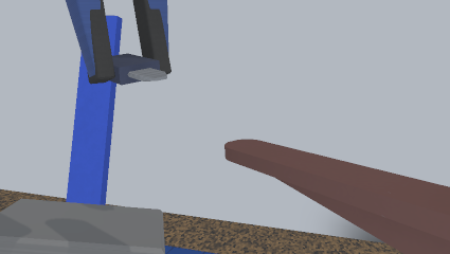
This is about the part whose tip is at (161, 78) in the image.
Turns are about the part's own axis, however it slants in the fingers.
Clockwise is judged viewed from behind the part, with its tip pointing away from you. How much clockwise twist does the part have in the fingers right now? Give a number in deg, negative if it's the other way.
+5
